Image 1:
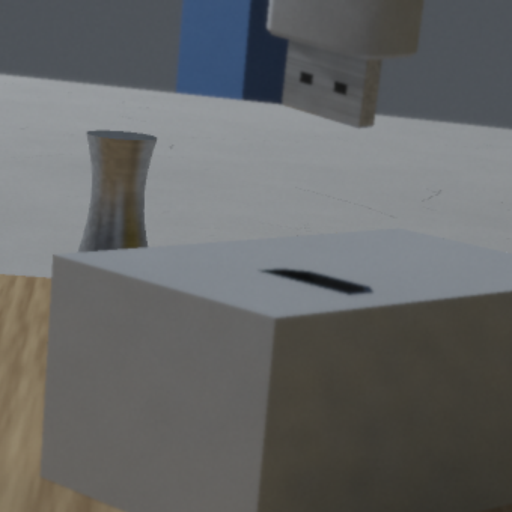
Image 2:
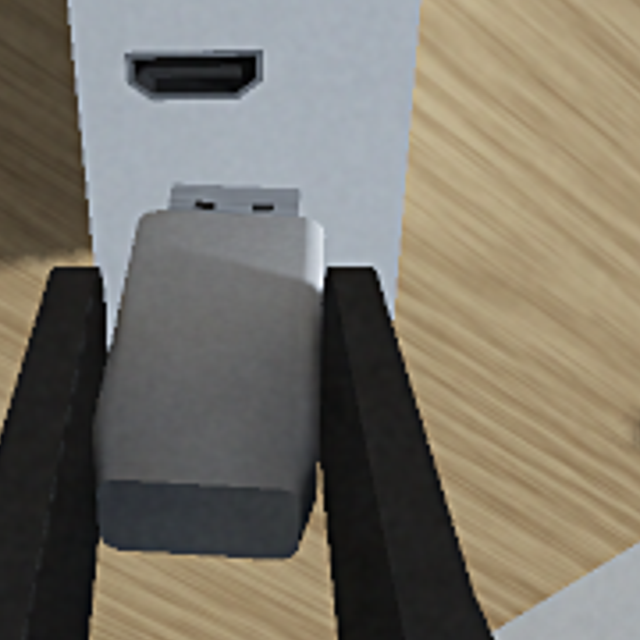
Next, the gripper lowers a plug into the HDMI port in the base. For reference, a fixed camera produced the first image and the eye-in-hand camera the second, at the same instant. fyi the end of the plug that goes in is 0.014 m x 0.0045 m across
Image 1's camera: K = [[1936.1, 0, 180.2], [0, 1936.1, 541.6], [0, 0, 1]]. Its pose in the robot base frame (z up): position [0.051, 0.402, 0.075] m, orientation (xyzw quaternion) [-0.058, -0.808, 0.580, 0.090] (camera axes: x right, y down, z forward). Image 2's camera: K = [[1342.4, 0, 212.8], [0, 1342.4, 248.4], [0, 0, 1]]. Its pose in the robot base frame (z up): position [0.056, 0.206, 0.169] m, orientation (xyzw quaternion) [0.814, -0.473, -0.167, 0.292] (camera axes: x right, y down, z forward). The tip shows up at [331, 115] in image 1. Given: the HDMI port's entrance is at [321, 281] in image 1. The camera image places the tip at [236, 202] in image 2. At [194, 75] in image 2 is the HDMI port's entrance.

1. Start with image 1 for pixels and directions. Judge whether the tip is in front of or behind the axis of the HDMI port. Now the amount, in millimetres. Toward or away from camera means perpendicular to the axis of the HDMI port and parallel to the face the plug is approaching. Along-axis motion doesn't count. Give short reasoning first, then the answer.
Image 1: tip at [331, 115], HDMI port at [321, 281]
Image 2: tip at [236, 202], HDMI port at [194, 75]
Let g be the gap along the axis, d the offset away from image 1's camera, and s the offset to the right in image 1
s ≈ -0.8 mm
In image 1 it looks 21.0 mm out along the axis: 0.98 g + 0.18 d = 21.0
In image 2 it looks 4.7 mm across the axis (right is positive): 0.71 d - 0.71 s = 4.7
Solving: g = 20.4 mm, d = 5.8 mm
Answer: 5.8 mm behind
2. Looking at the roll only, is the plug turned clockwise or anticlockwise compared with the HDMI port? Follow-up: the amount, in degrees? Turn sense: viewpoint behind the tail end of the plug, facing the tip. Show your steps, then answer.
Across its tip, its midline runs from [294, 104] to [371, 127]
Matched to the HDMI port, that would run from [293, 104] to [371, 127]
So it's rolled about 1° clockwise
Answer: 1 degree clockwise
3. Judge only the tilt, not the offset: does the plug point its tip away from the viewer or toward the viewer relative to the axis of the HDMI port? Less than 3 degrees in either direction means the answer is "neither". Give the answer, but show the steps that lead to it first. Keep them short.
If it were straight, the plug would be seen about 85° from end-on
It's seen about 79° from end-on
Its tail end leans 85 - 79 = 6° toward the viewer, so its tip points away from the viewer
Answer: away
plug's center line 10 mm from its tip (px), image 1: [341, 36]
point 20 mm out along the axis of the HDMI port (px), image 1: [337, 122]
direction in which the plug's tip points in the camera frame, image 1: [-0.09, 0.91, 0.41]
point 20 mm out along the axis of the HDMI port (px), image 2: [193, 173]
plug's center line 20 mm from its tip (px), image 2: [222, 314]
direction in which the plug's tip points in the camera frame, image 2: [0.08, -0.58, 0.81]
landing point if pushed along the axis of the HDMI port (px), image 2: [233, 101]
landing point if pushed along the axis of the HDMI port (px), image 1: [316, 272]
